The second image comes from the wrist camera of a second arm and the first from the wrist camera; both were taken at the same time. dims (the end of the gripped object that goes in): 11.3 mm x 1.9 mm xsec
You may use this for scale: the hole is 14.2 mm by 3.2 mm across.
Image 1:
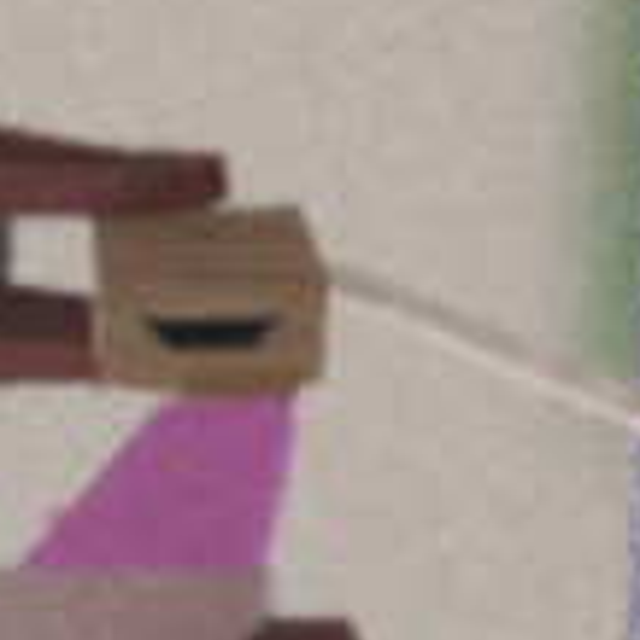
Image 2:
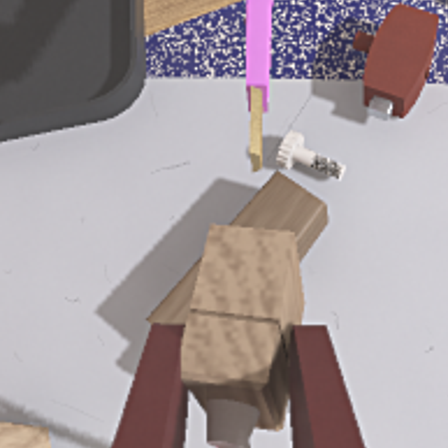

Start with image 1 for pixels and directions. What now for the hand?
Swing the gripped object's tail end 14° right and 10° away from the camera, pivoting on its tip. Turn it 6° clockwise, as seen from its tail end. Shift the gripped object 2.9 mm left and 4.7 mm away from the camera. Then slide it straight in.
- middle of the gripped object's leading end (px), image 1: [252, 375]
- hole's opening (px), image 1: [212, 333]
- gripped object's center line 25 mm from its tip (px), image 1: [202, 469]
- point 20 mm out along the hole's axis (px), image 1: [229, 416]
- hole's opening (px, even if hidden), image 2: [261, 266]
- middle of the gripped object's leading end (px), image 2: [255, 162]
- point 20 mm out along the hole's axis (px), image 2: [281, 167]
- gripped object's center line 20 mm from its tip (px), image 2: [258, 66]
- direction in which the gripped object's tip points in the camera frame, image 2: [-0.02, 0.95, -0.31]
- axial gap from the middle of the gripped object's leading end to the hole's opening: 21.9 mm
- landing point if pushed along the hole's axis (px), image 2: [232, 268]
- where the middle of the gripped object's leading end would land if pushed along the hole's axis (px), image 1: [230, 288]
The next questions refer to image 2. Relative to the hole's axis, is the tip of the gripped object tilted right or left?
right
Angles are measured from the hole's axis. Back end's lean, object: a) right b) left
b
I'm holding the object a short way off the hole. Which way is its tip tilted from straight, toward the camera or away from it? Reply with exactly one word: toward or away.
away
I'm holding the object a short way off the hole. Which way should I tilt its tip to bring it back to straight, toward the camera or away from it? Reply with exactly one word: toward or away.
toward
